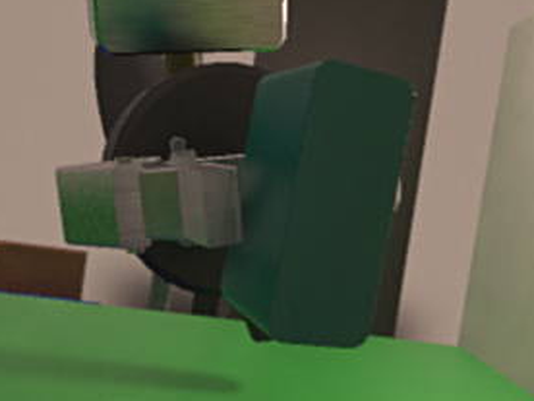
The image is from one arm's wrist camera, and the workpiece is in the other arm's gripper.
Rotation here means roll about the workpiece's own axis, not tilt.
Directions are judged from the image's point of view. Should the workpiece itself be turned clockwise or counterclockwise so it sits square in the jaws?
Counterclockwise
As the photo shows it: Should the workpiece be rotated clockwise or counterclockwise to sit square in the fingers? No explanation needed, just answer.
Counterclockwise
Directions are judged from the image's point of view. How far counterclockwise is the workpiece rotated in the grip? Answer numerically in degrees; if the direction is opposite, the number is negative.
-16
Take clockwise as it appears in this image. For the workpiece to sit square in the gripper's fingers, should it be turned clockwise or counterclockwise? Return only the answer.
Counterclockwise
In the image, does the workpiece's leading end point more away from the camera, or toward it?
Toward
